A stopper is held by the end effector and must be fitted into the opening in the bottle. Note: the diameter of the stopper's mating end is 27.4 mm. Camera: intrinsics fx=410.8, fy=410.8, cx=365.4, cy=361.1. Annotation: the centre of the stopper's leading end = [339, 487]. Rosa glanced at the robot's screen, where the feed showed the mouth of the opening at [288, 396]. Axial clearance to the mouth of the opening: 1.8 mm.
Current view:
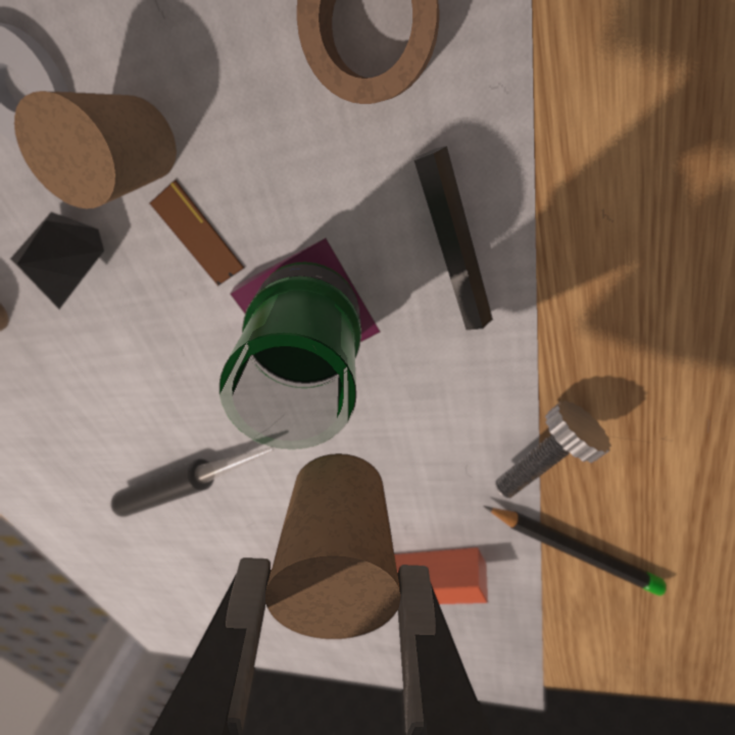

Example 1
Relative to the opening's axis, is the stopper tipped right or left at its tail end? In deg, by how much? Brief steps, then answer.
Leading end at [339, 487]
30 mm back along its center line: [333, 587]
If it were straight, that would be at [337, 586]
The difference has a component of 3.4 px left
At about 4.52 px/mm, that's 3.4 / 4.52 = 0.8 mm
Its tail end leans asin(0.8 / 30) = 2° that way, so its leading end points right
Answer: 2° left

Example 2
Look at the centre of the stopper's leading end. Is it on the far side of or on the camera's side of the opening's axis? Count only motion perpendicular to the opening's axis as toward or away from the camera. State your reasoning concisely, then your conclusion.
Leading end at [339, 487], opening at [288, 396]
Gap along the axis ≈ 1.8 mm
Pushed straight in, it lands at [339, 483]
Its miss has a component of 82.5 px away from the camera
Scale that way ≈ 2.95 px/mm
Offset = 82.5 / 2.95 = 28.0 mm
Answer: Far side

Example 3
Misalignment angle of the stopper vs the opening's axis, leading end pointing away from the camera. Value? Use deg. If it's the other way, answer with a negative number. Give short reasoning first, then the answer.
Leading end at [339, 487]
30 mm back along its center line: [333, 587]
If it were straight, that would be at [337, 586]
The difference has a component of 1.3 px away from the camera
At about 2.95 px/mm, that's 1.3 / 2.95 = 0.4 mm
Its tail end leans asin(0.4 / 30) = 1° that way, so its leading end points towards the camera
Answer: -1
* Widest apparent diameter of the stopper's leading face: 88 px
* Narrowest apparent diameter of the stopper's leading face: 65 px
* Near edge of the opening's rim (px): [291, 346]
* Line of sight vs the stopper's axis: 45°
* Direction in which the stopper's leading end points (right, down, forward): [-0.02, -0.46, 0.89]
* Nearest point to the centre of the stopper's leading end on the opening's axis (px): [287, 400]
